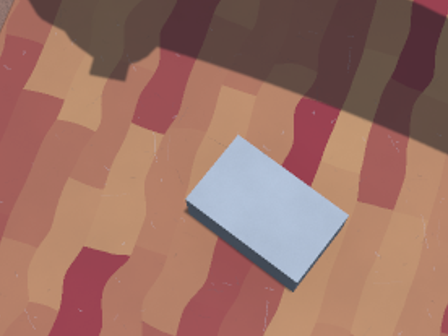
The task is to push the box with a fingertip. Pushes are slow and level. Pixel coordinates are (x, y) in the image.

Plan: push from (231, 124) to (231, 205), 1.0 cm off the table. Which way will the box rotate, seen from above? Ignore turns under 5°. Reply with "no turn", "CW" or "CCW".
CCW
